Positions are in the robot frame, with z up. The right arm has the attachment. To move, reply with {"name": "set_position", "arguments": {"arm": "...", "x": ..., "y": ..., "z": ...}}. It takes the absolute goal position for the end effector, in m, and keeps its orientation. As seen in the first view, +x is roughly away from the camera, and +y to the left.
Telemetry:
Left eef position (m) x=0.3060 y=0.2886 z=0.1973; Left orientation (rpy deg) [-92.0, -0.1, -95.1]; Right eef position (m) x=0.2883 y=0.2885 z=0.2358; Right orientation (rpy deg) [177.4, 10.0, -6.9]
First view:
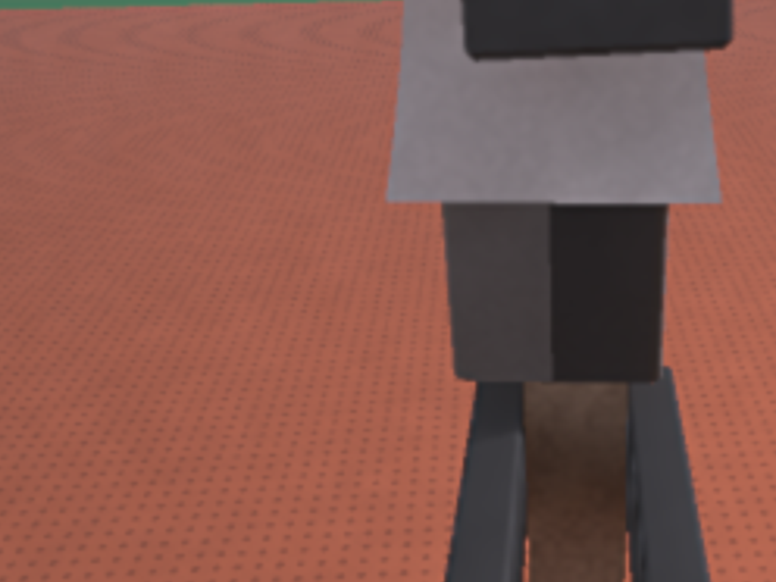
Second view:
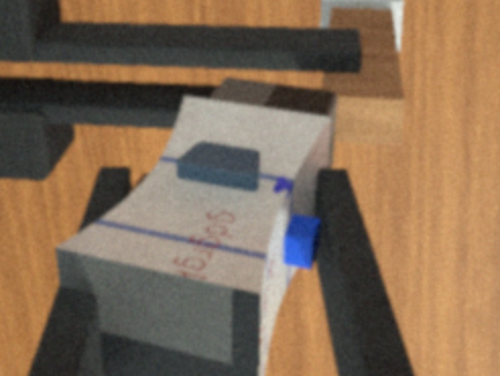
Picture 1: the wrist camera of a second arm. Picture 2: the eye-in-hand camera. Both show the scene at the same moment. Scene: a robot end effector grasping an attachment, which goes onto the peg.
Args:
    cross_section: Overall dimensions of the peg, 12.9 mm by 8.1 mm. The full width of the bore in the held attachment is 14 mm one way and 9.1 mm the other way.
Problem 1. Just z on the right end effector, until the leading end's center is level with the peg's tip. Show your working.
Now at x=0.2883 y=0.2885 z=0.2358
Move by x=0.0000 y=0.0000 z=-0.0036
x: 0.2883 + 0.0000 = 0.2883
y: 0.2885 + 0.0000 = 0.2885
z: 0.2358 - 0.0036 = 0.2322
=> {"name": "set_position", "arguments": {"arm": "right", "x": 0.2883, "y": 0.2885, "z": 0.2322}}
